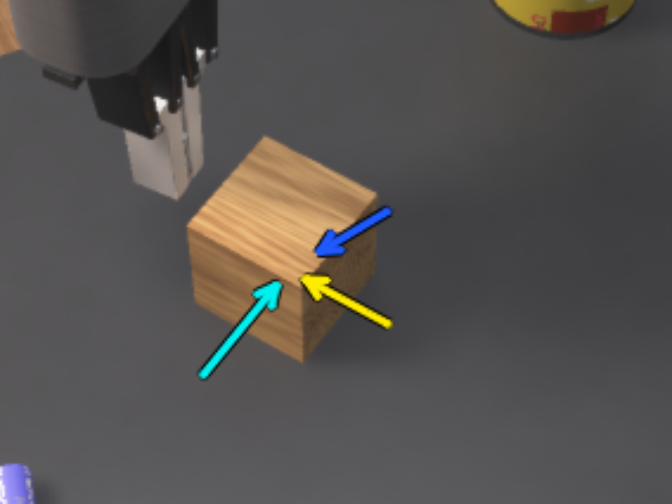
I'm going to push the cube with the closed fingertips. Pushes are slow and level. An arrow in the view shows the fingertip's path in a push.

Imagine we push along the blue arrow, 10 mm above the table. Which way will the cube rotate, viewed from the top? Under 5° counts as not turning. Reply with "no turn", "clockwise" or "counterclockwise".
no turn
